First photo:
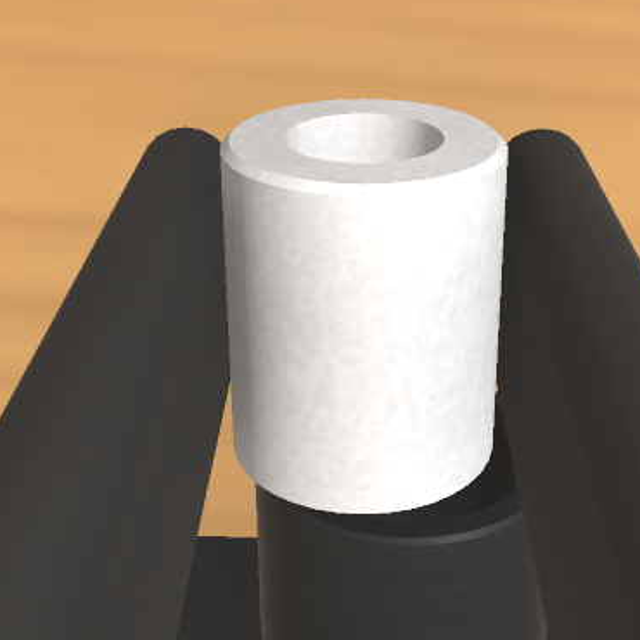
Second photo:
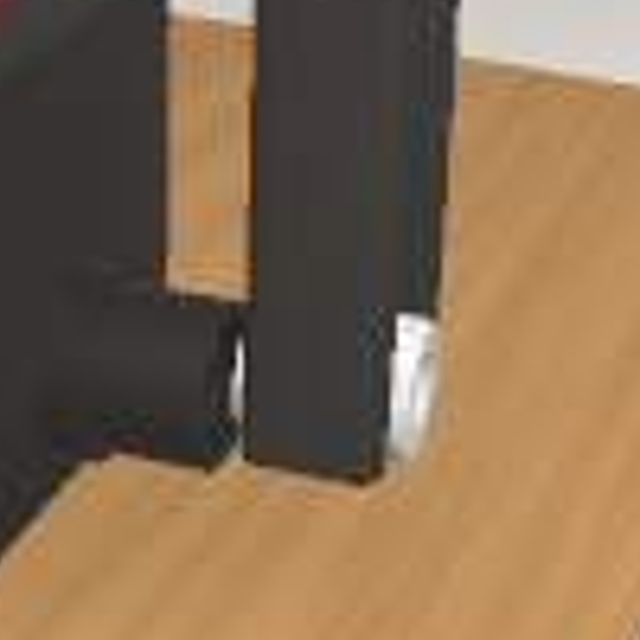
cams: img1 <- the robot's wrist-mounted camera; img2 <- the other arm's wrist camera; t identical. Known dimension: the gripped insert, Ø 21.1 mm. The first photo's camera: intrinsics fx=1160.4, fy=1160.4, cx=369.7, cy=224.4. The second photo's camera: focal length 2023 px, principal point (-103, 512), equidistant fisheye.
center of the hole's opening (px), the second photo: (228, 387)
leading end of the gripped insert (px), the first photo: (363, 435)
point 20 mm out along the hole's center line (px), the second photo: (358, 410)
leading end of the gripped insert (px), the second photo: (256, 361)
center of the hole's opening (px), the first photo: (406, 445)
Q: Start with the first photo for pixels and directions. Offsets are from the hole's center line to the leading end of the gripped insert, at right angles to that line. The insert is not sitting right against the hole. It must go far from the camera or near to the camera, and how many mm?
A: Far from the camera, by 3 mm.
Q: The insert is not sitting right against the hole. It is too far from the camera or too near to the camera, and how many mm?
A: Too near to the camera, by 3 mm.
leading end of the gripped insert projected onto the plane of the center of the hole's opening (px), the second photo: (237, 357)
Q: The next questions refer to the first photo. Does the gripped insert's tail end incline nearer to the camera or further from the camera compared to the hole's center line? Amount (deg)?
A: 0 deg
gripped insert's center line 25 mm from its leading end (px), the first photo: (364, 145)
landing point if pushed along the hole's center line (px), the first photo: (363, 466)
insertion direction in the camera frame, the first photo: [0.00, 0.92, 0.38]
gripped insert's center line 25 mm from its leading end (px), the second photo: (418, 390)
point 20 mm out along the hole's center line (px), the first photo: (410, 228)
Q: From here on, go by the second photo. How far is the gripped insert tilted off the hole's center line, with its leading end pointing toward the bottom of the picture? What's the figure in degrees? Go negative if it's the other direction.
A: 0
